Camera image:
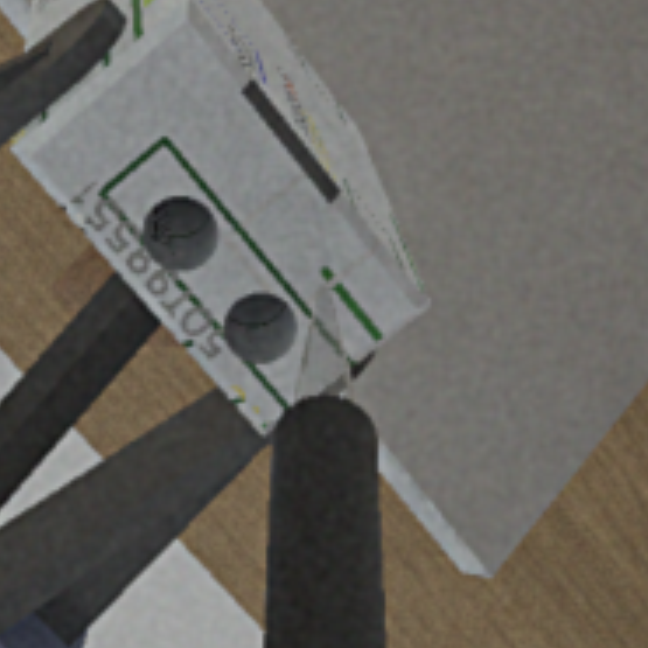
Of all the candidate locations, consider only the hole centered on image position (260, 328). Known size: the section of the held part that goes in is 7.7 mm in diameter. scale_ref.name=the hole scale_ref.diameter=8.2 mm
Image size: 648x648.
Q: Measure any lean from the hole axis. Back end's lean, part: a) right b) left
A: b

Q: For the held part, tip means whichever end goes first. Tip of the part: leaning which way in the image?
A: Right

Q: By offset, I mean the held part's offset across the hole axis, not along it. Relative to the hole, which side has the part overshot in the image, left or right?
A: Right

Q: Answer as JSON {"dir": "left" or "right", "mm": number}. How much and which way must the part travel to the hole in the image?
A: {"dir": "left", "mm": 8}

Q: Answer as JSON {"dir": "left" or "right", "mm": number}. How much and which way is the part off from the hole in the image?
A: {"dir": "right", "mm": 8}

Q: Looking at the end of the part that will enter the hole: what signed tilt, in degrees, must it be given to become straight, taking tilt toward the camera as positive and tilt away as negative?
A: -5°

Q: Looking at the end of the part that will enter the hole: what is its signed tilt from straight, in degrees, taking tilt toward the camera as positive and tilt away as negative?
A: 5°

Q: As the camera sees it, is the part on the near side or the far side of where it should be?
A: the near side

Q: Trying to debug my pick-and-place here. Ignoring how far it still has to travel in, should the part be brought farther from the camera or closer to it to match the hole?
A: Farther

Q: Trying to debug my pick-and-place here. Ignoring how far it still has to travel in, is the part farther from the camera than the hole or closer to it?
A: Closer
